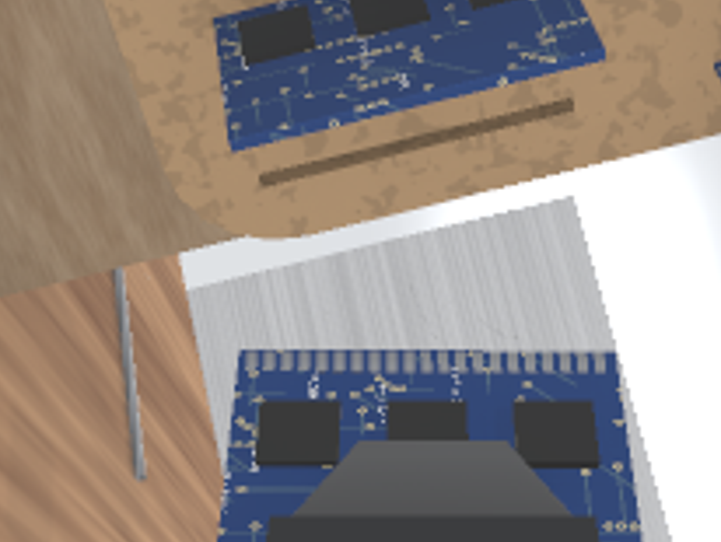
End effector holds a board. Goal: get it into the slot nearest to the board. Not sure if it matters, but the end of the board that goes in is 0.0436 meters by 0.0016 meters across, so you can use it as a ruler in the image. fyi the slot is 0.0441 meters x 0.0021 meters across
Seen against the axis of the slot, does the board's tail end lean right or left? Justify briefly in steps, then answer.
Leading end at [427, 354]
10 mm back along its center line: [428, 412]
If it were straight, that would be at [441, 409]
The difference has a component of 13.4 px left
At about 8.94 px/mm, that's 13.4 / 8.94 = 1.5 mm
Its tail end leans asin(1.5 / 10) = 9° that way, so its leading end points right
Answer: Left

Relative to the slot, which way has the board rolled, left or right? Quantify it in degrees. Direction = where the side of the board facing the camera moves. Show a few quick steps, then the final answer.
Across its leading end, its midline runs from [242, 354] to [612, 355]
Matched to the slot, that would run from [248, 380] to [612, 327]
So it's rolled about 11° right
Answer: Right, 11 deg

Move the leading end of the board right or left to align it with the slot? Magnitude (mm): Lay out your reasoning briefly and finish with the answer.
Leading end at [427, 354], slot at [416, 143]
Gap along the axis ≈ 45.0 mm
Pushed straight in, it lands at [376, 154]
Its miss has a component of 41.3 px left
Scale that way ≈ 7.32 px/mm
Offset = 41.3 / 7.32 = 5.6 mm
Answer: Right, 5.6 mm
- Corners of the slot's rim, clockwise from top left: [257, 175], [572, 97], [574, 111], [261, 188]
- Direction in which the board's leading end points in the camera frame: [-0.01, -0.72, 0.70]
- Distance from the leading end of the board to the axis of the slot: 5.6 mm
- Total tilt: 9 deg
